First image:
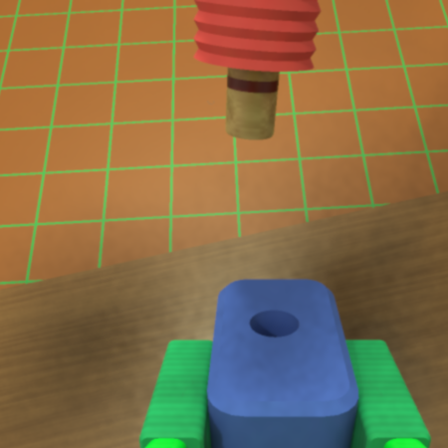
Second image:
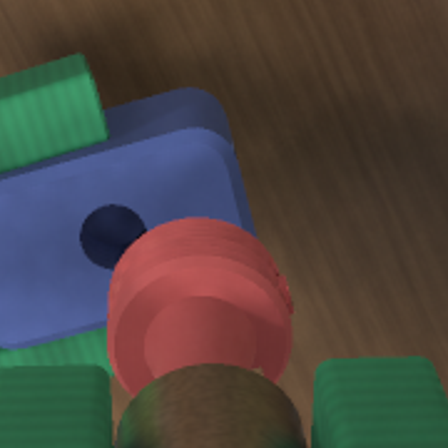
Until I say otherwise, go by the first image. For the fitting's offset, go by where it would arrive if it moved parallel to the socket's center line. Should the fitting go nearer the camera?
Yes
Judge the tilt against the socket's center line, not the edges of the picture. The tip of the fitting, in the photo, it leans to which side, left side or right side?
left
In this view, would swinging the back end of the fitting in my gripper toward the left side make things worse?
No
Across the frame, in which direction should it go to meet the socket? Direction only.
right
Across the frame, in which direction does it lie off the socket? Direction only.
left
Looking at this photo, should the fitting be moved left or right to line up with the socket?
It should be moved right.
